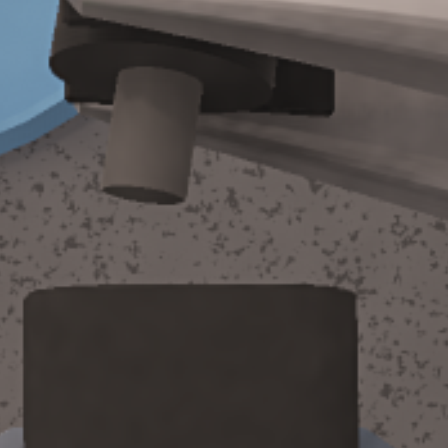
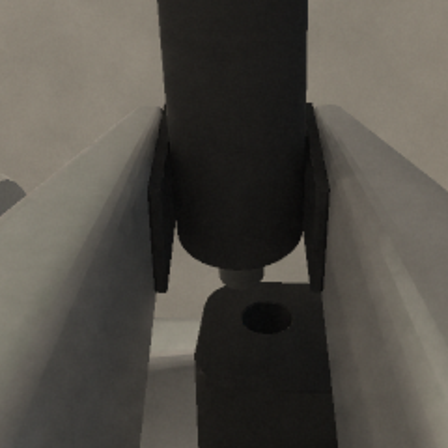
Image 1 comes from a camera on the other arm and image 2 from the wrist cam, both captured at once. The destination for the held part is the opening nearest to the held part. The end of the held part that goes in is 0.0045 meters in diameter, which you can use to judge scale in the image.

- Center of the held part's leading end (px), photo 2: x=241, y=274
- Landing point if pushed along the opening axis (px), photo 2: x=241, y=314
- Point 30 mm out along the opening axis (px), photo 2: x=272, y=37
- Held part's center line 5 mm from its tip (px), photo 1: x=156, y=103
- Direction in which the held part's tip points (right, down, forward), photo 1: [-0.13, 0.99, -0.04]
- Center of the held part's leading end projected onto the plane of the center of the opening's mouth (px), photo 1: x=143, y=293
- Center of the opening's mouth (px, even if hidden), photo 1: x=148, y=298
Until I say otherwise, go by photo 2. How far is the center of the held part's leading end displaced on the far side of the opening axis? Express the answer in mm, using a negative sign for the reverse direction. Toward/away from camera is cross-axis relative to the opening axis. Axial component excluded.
0.4
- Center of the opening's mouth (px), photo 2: x=267, y=317
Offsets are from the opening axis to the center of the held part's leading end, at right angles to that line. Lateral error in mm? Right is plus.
-2.6 mm
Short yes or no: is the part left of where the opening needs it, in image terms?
Yes
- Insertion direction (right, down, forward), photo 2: [0.01, 0.94, 0.34]
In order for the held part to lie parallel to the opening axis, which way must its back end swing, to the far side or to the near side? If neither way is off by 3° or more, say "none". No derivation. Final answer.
Far side
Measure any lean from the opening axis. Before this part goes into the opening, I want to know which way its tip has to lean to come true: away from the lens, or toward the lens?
Toward the lens
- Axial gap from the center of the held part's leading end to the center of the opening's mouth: 5.1 mm
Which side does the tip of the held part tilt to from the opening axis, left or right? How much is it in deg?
Right, 1.3°
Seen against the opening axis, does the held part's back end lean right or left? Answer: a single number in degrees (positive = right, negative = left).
-1.3
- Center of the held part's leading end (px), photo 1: x=143, y=195
